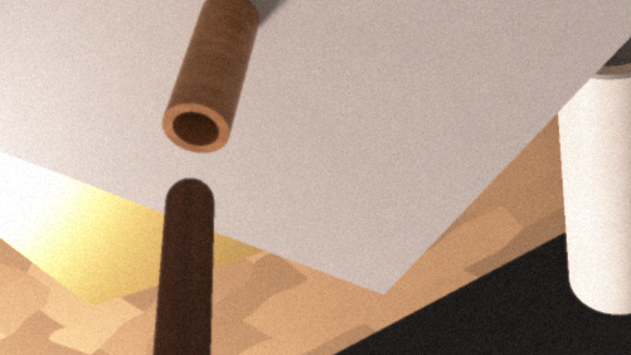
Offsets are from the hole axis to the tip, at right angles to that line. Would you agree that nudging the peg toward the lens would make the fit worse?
No
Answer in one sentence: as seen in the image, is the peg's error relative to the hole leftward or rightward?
Its error is rightward.
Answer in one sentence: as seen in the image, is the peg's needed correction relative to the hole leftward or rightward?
Its needed correction is leftward.
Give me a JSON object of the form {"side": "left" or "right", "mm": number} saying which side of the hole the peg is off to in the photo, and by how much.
{"side": "right", "mm": 1.8}
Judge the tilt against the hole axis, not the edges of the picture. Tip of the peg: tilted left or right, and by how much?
Left by 10°
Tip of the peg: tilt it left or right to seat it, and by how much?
Right by 10°
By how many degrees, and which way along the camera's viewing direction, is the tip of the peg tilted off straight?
3° away from the camera
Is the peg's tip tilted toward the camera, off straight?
No.
